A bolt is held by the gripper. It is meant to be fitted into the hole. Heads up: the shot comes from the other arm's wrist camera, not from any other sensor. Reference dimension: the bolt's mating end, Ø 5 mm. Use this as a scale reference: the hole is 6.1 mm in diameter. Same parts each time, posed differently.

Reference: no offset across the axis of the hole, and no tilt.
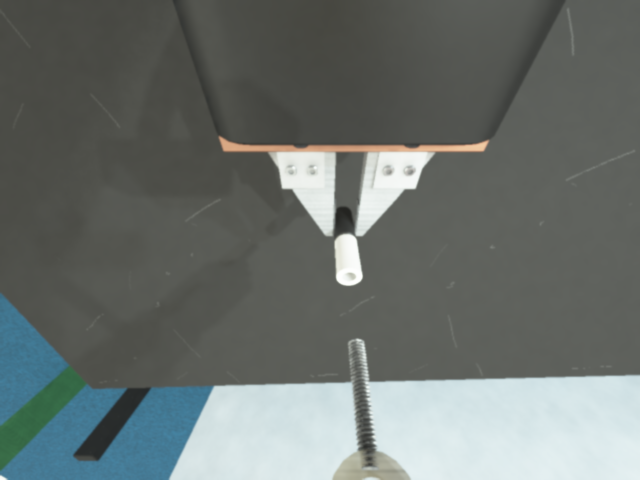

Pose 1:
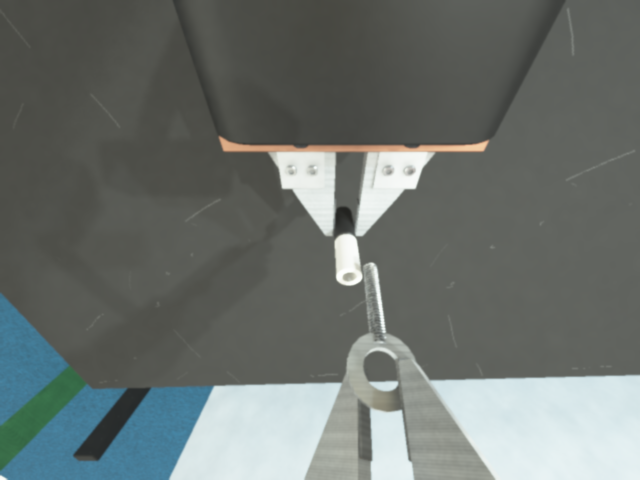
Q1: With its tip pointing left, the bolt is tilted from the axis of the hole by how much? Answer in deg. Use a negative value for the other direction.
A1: -3
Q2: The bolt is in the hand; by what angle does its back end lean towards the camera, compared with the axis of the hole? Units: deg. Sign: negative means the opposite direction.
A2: -7
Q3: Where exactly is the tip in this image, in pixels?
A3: [369, 266]
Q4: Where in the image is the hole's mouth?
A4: [349, 277]

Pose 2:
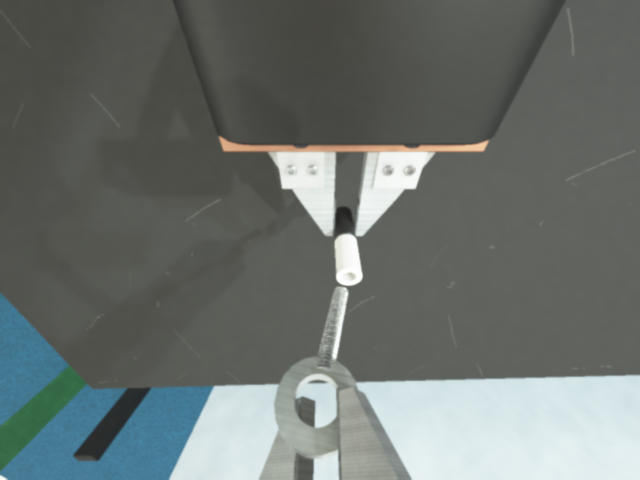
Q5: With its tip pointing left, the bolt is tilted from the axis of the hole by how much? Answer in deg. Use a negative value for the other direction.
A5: -12
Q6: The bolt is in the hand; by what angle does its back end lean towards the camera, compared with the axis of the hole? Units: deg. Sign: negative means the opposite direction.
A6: 8
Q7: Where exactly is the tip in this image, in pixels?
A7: [341, 291]
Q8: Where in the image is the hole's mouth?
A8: [349, 277]

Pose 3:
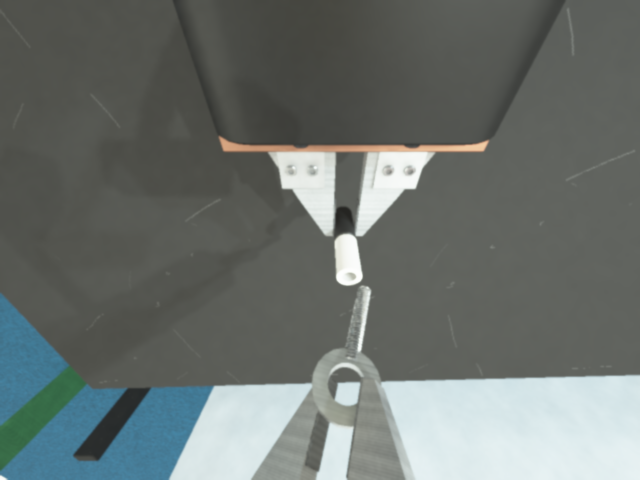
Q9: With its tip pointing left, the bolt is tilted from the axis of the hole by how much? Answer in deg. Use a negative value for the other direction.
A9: -16
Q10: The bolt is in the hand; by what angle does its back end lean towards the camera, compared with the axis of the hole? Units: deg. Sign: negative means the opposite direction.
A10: 4
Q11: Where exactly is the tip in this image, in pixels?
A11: [364, 290]
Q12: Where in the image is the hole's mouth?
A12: [349, 277]

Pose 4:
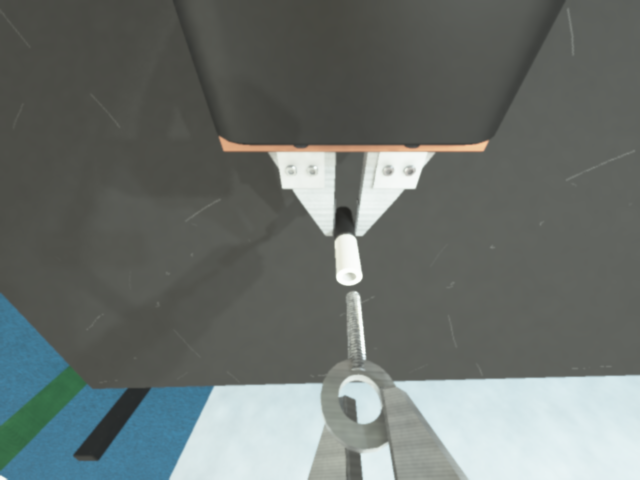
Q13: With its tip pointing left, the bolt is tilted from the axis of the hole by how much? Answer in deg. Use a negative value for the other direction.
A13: -2
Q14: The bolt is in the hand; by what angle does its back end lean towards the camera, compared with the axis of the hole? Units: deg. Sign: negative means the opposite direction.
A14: 8
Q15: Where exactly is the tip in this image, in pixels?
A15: [353, 295]
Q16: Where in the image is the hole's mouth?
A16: [349, 277]

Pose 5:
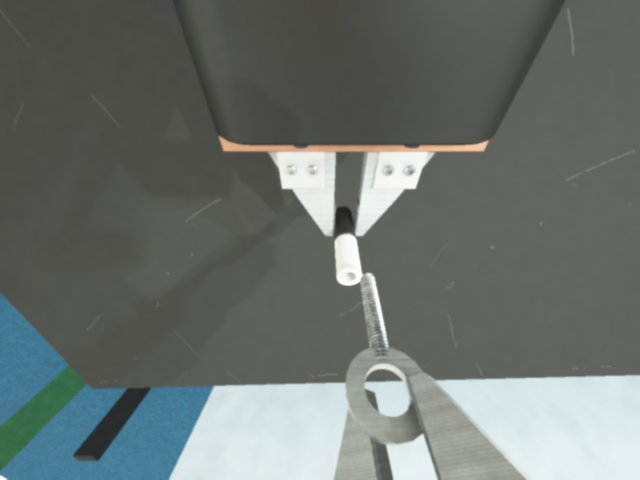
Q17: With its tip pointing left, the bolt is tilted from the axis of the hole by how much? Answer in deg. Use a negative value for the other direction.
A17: 0
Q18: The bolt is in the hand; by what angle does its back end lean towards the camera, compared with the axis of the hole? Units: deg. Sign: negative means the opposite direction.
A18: 1
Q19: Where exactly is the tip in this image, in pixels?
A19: [366, 277]
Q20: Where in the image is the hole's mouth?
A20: [349, 277]

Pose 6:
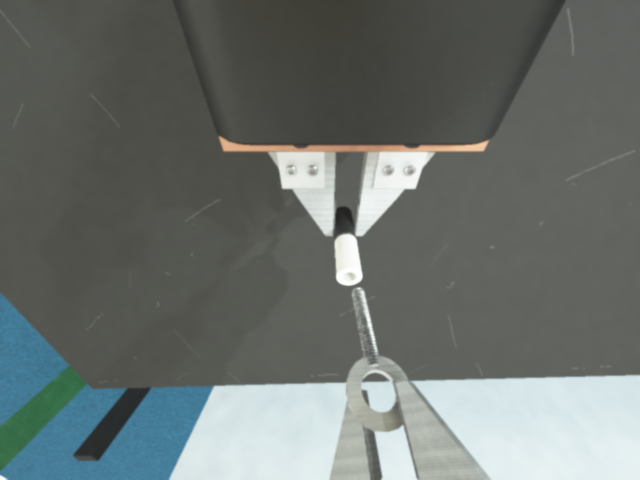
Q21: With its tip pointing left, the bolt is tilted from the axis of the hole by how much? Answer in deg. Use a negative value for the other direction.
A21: 4
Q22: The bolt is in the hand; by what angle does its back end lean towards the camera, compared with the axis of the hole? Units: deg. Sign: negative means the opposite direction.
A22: -7
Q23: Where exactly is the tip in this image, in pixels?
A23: [357, 290]
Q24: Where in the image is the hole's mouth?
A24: [349, 277]

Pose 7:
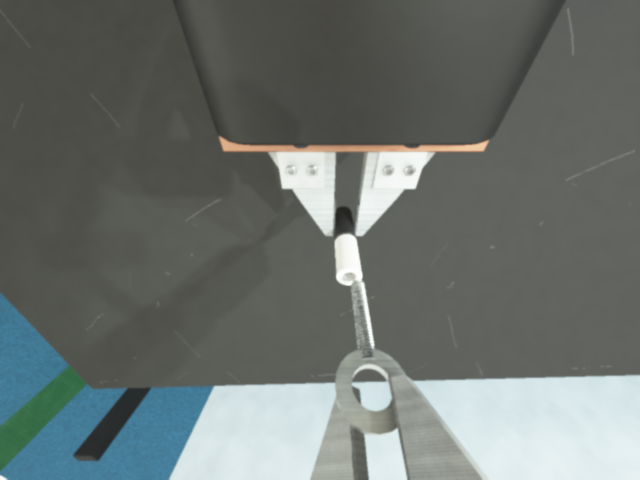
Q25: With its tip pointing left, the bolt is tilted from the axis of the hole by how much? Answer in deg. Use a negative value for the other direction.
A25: 0
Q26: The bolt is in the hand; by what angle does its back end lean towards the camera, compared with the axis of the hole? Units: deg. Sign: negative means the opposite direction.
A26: 0
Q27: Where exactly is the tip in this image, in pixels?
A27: [357, 283]
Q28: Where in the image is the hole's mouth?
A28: [349, 277]
